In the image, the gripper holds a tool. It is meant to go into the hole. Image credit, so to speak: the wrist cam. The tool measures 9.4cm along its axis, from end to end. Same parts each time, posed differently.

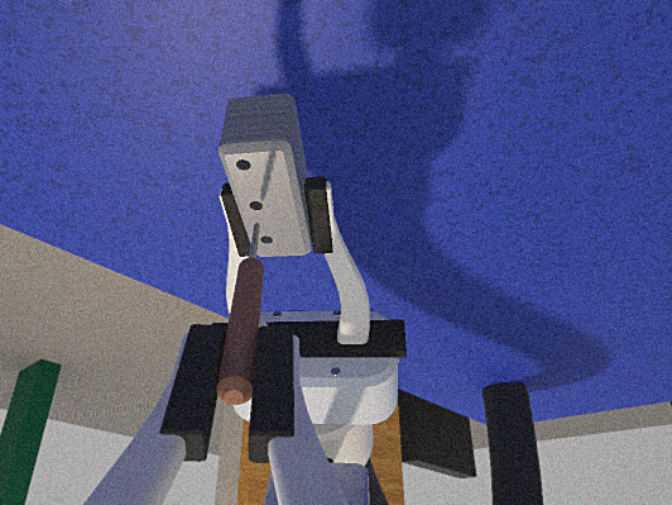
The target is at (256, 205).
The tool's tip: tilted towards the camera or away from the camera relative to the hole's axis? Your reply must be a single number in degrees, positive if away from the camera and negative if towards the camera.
28.7
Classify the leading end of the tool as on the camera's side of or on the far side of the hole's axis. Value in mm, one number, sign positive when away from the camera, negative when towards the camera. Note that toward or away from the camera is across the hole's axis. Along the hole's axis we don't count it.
1.4
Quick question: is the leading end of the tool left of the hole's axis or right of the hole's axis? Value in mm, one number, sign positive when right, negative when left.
1.3
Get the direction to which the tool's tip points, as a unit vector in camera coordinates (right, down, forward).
[0.01, -0.47, 0.88]

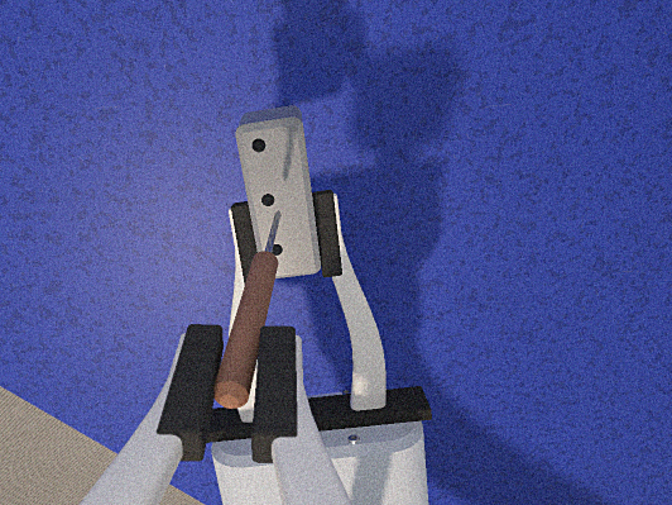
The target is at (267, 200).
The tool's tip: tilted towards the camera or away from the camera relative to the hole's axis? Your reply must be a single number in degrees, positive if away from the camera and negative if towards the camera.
-5.1
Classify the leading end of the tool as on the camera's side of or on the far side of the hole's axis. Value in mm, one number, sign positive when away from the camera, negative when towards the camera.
-0.4
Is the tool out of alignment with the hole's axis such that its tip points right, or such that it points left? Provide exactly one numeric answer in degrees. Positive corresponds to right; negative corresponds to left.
5.2
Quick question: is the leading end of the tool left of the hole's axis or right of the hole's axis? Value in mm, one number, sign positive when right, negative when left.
4.4
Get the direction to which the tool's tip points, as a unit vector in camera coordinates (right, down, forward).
[0.11, -0.53, 0.84]

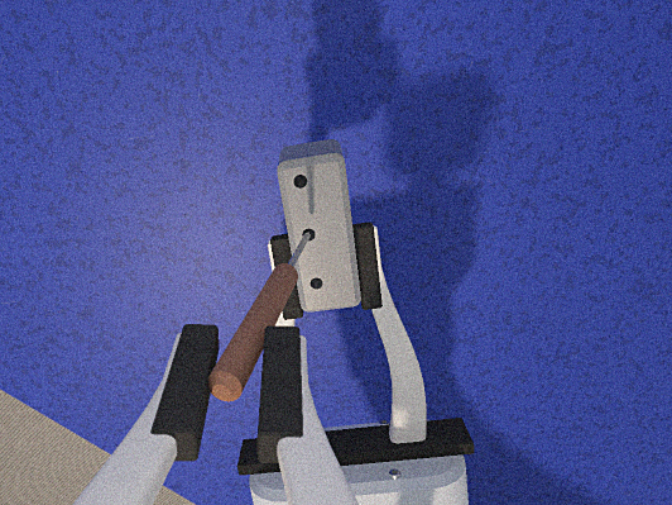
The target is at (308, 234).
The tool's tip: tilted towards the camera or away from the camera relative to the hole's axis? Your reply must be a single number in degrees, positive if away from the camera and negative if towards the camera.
1.0
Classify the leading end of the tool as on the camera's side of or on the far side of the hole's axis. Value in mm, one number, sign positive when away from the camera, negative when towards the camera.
-3.6
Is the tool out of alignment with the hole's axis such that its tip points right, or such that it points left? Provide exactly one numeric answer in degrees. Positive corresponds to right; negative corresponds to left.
11.7
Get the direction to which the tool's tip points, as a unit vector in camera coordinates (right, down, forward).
[0.24, -0.42, 0.87]

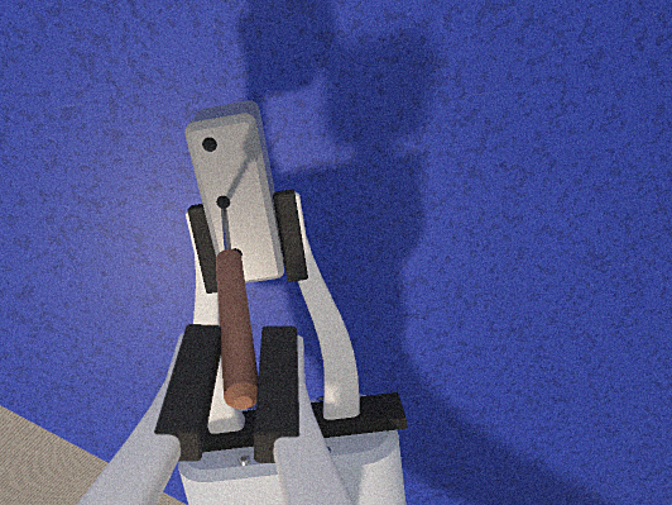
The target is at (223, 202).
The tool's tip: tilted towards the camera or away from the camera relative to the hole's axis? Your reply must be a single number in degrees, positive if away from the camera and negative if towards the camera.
-2.2
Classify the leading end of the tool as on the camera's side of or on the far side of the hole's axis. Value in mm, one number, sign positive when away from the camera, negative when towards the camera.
1.6
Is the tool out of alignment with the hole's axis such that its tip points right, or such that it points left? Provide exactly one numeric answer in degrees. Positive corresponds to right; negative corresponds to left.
-9.5
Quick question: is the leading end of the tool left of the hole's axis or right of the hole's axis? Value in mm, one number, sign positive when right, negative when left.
0.6
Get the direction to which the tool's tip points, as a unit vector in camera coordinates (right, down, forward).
[-0.13, -0.55, 0.83]

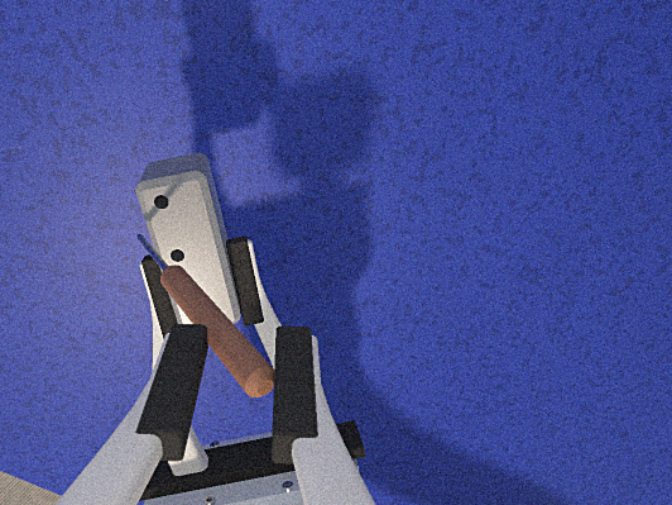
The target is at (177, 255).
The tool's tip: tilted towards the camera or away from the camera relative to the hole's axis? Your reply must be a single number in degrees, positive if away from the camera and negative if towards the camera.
9.0
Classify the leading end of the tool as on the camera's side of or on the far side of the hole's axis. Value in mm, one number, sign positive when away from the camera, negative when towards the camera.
-4.9
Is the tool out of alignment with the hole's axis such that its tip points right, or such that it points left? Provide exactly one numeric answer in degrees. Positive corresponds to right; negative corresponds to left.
-23.3
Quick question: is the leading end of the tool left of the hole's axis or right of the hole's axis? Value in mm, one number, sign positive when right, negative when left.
-15.4
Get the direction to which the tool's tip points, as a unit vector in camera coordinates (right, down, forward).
[-0.50, -0.41, 0.76]

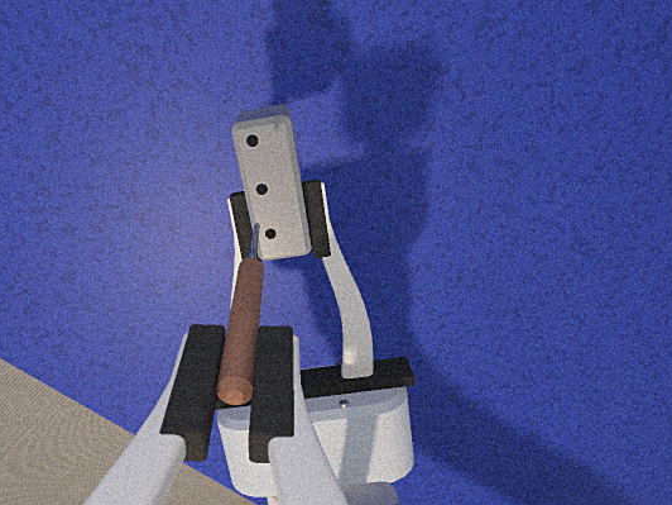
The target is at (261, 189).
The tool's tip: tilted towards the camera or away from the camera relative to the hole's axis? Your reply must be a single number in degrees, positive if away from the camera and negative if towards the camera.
0.0
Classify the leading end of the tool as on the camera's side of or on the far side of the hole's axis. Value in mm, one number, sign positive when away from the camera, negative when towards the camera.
0.0
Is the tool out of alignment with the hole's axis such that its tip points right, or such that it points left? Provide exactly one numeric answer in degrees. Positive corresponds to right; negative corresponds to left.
0.0
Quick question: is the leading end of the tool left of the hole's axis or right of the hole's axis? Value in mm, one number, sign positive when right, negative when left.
0.0
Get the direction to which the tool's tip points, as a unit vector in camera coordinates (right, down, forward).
[0.01, -0.47, 0.88]

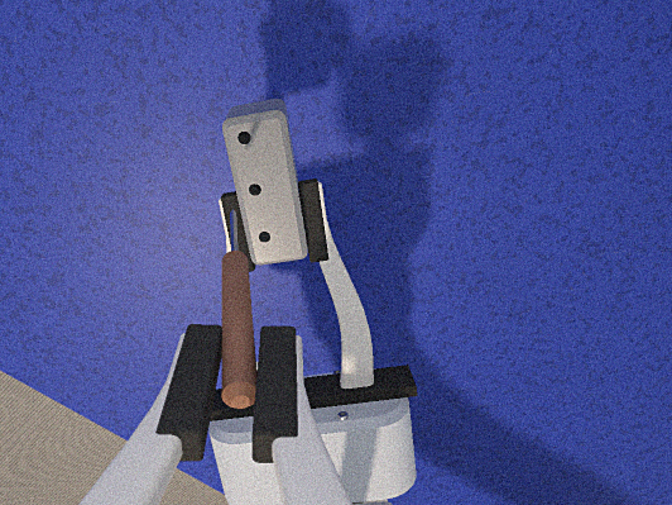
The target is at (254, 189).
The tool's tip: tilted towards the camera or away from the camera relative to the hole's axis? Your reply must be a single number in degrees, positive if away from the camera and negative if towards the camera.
-2.3
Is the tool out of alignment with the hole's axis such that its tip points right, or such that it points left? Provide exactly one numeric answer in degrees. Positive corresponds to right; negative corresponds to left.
-6.6
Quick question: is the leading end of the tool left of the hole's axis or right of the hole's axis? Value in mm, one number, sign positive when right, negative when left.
-6.7
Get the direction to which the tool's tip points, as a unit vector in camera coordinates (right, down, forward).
[-0.09, -0.53, 0.84]

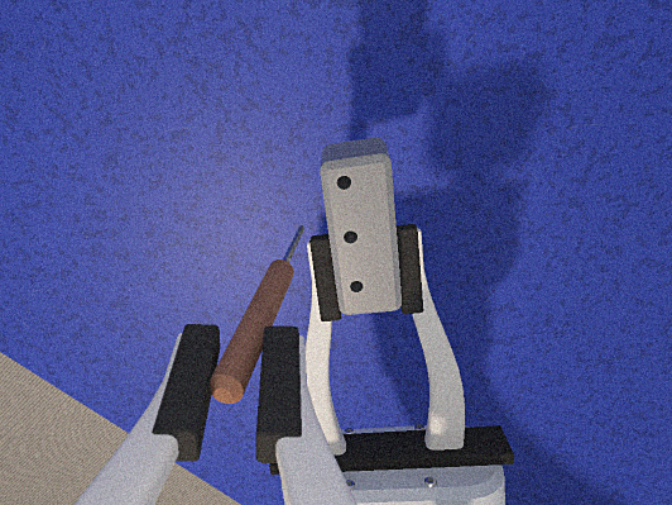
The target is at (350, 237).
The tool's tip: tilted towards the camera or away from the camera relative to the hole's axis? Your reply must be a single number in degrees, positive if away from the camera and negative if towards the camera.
0.2
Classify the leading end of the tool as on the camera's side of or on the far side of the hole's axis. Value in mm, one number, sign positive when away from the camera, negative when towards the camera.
-4.8
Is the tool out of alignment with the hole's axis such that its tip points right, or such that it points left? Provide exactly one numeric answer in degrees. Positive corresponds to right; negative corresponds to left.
7.0
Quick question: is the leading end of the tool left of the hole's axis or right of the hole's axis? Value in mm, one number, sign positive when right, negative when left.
-17.7
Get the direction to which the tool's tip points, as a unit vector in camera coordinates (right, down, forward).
[0.22, -0.46, 0.86]
